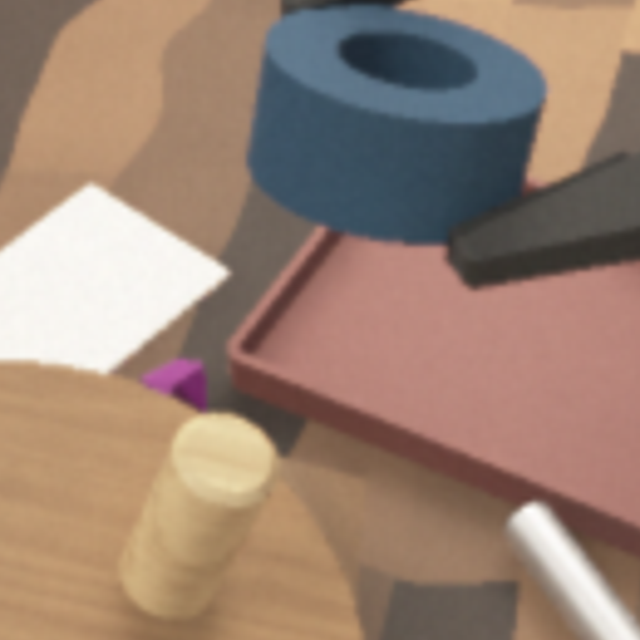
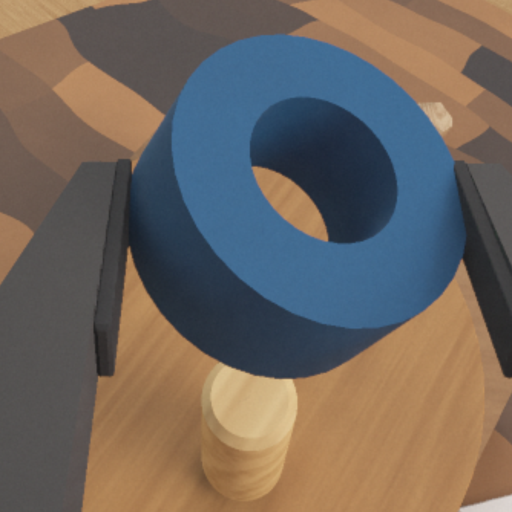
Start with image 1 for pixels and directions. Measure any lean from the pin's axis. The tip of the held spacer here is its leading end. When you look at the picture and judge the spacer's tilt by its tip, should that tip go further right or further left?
The tip should go further left.
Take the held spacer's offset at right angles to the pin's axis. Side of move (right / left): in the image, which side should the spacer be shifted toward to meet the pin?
Left
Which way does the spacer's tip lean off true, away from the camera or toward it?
Toward
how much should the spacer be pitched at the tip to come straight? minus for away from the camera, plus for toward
-14°
